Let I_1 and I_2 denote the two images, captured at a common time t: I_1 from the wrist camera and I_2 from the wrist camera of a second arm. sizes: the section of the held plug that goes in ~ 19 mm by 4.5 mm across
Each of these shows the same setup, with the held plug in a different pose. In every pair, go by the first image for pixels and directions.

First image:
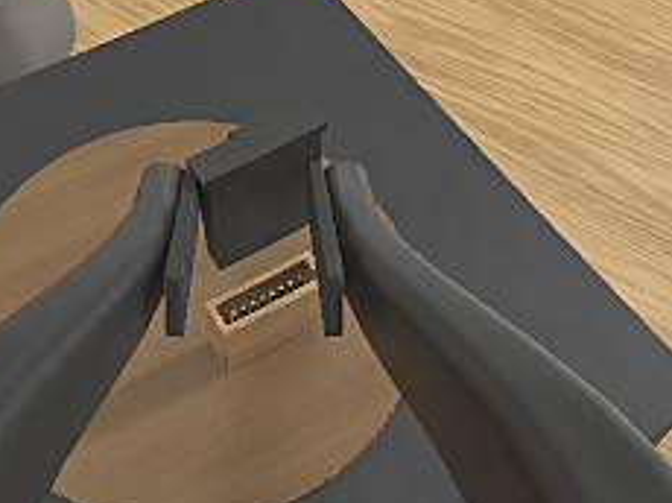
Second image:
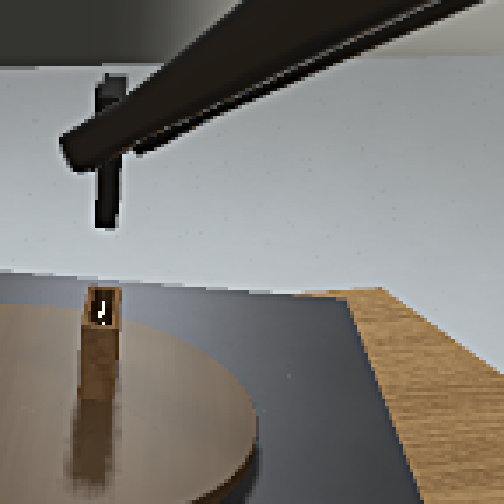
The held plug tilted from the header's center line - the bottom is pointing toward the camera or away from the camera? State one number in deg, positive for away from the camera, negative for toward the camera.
-0.1
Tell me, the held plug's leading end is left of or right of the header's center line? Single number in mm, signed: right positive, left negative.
0.1
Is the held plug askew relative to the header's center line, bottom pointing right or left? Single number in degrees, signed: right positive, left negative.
0.3
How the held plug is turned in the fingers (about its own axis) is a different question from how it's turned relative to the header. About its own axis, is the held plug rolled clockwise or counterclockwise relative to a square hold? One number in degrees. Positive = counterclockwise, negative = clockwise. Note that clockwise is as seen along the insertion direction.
30.3
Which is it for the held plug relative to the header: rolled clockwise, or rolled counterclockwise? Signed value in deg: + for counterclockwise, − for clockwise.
0.0
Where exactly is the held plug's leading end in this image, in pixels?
(264, 235)
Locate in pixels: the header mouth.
(266, 292)
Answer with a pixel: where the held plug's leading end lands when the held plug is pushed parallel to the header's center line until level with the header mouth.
(267, 291)
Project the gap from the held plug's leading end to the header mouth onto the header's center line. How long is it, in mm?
21.1 mm

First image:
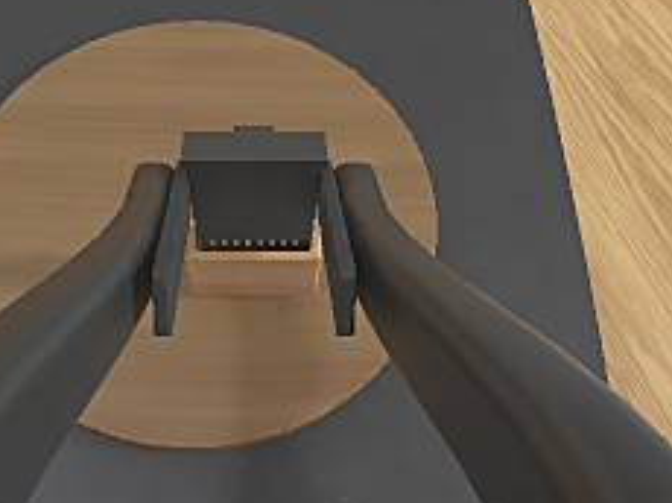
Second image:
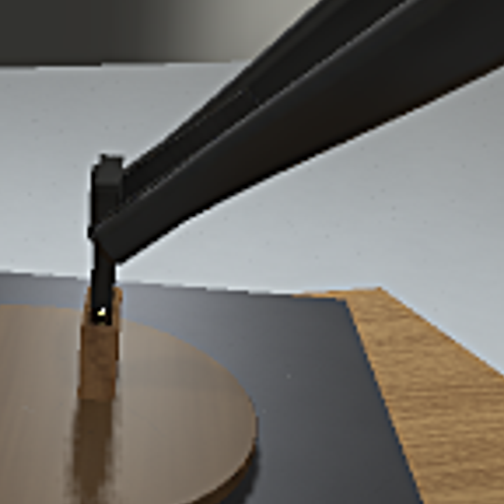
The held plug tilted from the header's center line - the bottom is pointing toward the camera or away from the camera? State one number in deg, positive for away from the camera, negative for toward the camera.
0.0
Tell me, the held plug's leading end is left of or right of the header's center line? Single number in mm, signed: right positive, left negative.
0.0
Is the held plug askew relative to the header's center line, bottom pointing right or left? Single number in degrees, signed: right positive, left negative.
0.0
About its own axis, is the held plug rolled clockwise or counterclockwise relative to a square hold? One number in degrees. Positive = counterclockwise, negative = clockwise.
0.0
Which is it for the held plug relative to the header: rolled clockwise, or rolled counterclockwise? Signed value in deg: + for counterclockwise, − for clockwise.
0.0
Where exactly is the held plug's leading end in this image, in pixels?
(254, 230)
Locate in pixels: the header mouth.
(254, 238)
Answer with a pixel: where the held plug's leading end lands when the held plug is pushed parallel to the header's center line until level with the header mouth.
(254, 238)
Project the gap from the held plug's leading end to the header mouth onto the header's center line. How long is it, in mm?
3.3 mm

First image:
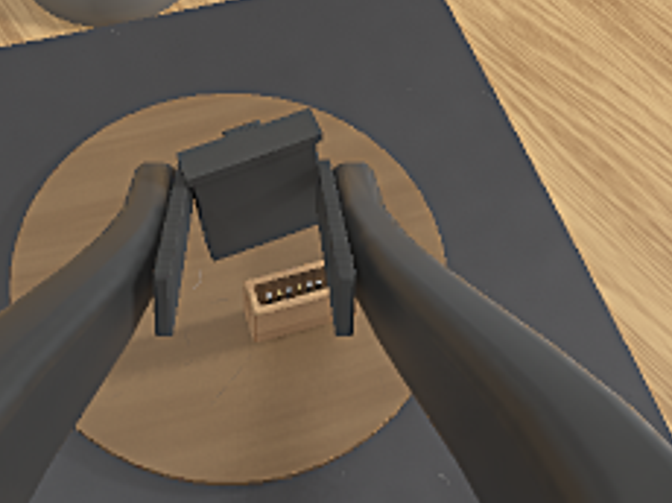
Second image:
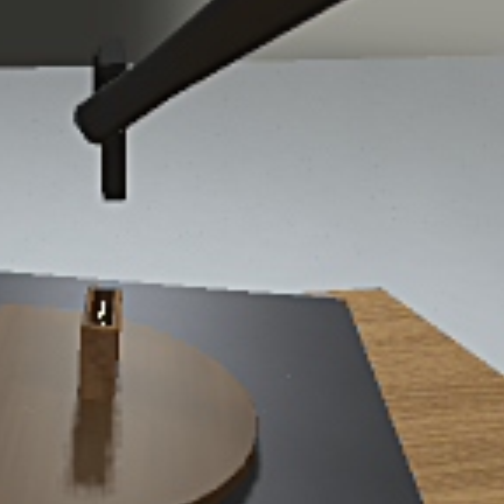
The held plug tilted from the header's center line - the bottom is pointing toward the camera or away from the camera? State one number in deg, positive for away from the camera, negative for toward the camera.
-1.7
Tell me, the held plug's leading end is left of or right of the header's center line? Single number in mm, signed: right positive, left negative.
-7.8
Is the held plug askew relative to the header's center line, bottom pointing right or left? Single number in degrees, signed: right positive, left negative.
4.7
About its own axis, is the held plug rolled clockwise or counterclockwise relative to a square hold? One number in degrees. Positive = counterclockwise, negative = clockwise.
20.2
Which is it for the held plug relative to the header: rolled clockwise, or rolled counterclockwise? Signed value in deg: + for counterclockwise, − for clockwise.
4.1
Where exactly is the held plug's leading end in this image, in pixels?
(263, 232)
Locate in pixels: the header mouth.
(304, 283)
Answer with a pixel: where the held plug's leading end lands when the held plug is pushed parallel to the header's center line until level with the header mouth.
(262, 299)
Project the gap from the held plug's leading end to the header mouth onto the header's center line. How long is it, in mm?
30.5 mm
